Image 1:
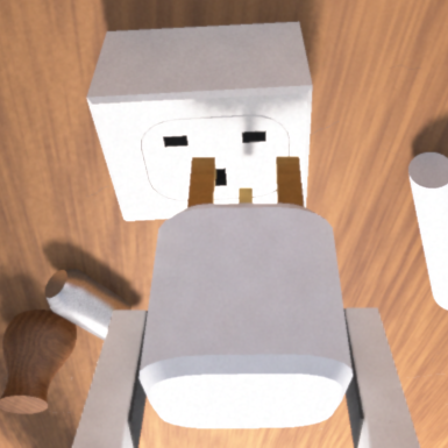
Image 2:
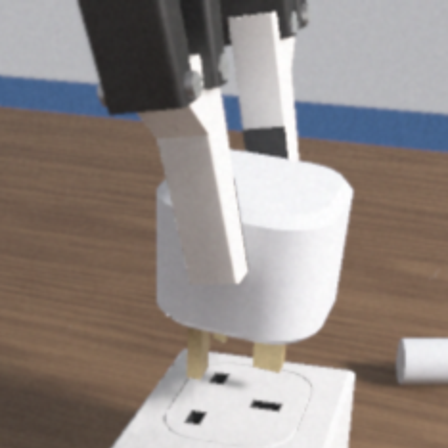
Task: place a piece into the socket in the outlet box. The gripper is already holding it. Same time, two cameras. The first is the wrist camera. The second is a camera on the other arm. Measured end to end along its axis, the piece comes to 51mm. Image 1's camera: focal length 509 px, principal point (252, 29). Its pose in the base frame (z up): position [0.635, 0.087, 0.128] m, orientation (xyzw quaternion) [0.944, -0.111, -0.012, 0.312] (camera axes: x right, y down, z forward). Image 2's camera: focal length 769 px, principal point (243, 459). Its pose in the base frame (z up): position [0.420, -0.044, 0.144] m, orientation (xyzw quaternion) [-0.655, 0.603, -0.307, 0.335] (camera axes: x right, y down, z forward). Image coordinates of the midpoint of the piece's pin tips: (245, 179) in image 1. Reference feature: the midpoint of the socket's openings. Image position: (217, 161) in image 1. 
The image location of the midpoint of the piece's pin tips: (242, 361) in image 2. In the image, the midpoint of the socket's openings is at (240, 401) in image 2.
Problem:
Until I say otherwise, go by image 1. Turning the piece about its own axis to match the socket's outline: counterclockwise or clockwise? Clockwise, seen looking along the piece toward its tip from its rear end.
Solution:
counterclockwise

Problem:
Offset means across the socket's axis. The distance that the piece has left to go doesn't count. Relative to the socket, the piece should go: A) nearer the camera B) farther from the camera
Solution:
B

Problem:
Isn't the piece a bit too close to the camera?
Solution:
Yes

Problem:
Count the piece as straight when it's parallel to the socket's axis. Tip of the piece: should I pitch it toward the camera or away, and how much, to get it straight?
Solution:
Away, 5.0°

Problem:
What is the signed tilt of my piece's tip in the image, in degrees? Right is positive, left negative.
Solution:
1.9°

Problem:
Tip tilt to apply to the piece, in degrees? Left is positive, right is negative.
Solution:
+1.9°
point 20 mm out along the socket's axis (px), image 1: (216, 222)
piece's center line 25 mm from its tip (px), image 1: (245, 271)
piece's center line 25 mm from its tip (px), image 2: (249, 280)
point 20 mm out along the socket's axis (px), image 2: (240, 337)
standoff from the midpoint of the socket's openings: 8.2 mm
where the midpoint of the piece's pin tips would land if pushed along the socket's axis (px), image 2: (242, 387)
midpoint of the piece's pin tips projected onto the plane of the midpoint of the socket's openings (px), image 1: (244, 156)
